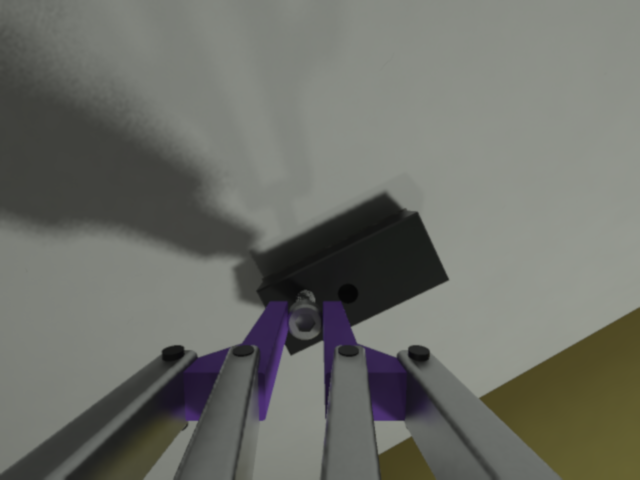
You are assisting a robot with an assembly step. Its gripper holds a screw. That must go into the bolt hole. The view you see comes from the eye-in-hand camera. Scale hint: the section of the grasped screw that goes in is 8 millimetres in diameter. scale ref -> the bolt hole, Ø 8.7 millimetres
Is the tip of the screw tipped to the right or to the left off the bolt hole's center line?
left
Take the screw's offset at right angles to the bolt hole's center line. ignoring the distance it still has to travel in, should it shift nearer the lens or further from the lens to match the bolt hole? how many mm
nearer the lens, 1.0 mm
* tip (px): (305, 299)
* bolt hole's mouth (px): (348, 293)
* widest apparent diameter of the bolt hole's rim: 21 px
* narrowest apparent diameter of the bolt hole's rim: 20 px
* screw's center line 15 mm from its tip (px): (305, 311)
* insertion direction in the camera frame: [0.00, -0.11, 0.99]
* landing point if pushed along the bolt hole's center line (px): (305, 299)
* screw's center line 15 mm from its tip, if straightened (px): (303, 311)
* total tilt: 2°
